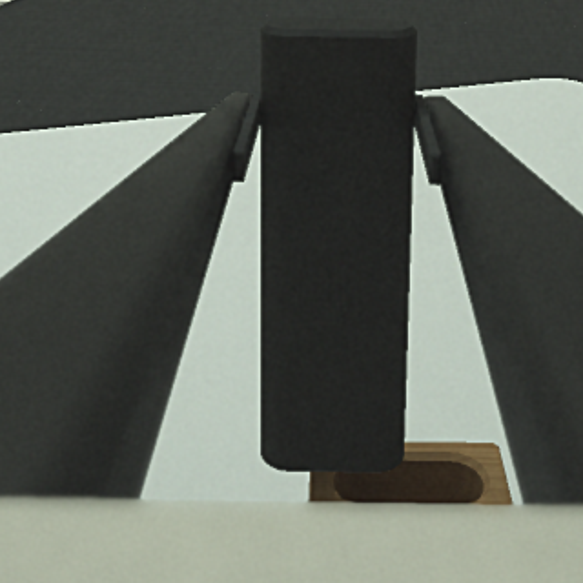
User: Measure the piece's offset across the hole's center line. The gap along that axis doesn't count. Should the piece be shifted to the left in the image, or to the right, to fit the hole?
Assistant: It should be shifted to the right.

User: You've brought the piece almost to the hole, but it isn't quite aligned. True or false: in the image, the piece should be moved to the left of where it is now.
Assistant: False

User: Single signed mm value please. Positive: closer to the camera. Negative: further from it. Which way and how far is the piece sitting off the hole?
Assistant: 1

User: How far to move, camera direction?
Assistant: 1 mm away from the camera.
